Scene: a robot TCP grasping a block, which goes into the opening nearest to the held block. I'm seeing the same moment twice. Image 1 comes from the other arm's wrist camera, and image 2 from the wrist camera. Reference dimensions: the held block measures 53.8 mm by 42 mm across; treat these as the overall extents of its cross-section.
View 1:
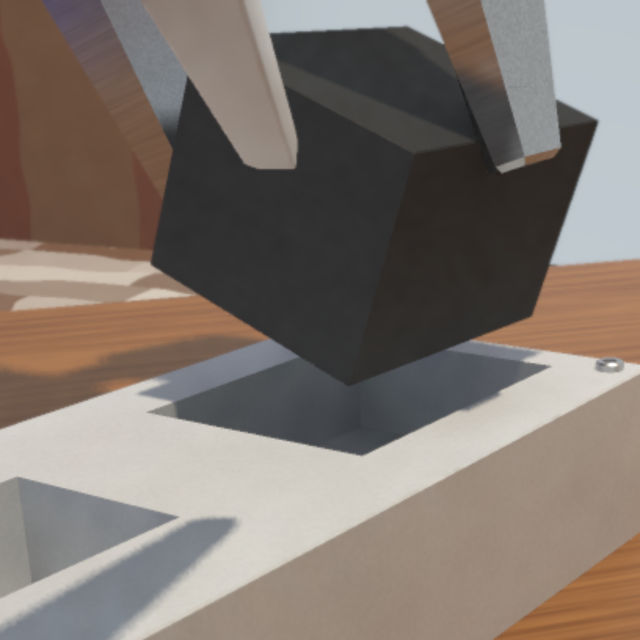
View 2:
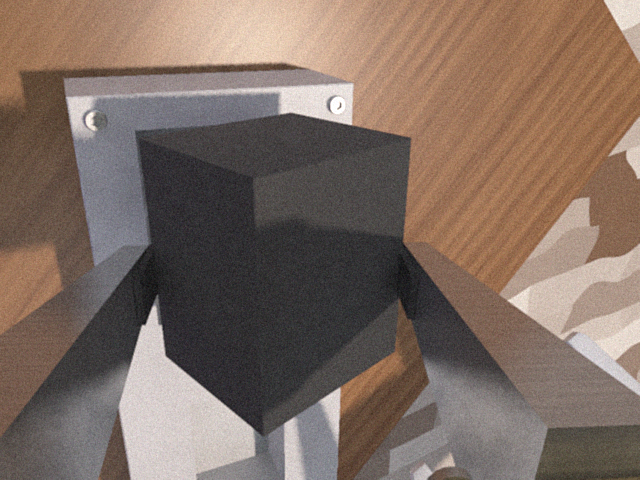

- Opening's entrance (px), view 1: (358, 388)
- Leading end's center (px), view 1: (352, 293)
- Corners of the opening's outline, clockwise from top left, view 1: (145, 412), (356, 336), (552, 366), (362, 456)
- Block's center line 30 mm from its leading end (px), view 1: (397, 129)
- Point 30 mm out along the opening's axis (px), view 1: (349, 212)
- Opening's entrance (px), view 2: (229, 224)
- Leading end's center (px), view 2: (228, 231)
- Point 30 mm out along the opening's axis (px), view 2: (263, 270)
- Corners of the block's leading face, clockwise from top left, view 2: (137, 137), (290, 112), (292, 297), (164, 355)
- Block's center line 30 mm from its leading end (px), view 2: (312, 270)
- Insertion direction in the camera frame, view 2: [-0.41, -0.38, 0.83]
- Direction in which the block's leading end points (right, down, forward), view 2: [-0.70, -0.29, 0.65]
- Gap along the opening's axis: 15.2 mm
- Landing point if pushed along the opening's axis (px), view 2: (214, 210)
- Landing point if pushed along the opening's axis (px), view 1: (356, 378)
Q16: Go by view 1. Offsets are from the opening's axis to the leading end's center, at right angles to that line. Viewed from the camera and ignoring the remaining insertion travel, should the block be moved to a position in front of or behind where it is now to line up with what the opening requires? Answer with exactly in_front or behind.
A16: in_front
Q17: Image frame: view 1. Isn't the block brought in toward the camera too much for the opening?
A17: No
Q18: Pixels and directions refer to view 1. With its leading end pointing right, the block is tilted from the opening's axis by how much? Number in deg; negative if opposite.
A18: -17
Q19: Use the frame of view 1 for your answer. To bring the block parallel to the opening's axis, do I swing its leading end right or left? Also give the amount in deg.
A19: Right, 17°
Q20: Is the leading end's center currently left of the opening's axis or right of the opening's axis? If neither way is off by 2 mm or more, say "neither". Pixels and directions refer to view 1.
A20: neither
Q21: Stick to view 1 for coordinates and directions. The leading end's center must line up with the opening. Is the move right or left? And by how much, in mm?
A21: Right, 0.3 mm
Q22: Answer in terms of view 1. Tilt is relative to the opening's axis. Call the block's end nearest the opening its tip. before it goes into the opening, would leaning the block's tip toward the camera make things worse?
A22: no
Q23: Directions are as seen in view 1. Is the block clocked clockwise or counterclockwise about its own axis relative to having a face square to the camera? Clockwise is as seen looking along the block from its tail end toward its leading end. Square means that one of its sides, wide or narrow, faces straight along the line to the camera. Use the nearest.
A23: Clockwise
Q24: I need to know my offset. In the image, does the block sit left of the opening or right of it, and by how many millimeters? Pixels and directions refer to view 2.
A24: Left of it, 3.9 mm
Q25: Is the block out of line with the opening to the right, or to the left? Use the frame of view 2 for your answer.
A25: left
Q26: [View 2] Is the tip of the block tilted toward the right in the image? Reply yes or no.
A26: no
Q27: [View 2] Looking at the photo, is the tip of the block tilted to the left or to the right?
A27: To the left.
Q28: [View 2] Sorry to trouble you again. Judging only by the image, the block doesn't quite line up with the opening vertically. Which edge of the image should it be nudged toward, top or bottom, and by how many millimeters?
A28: Bottom, 4.6 mm
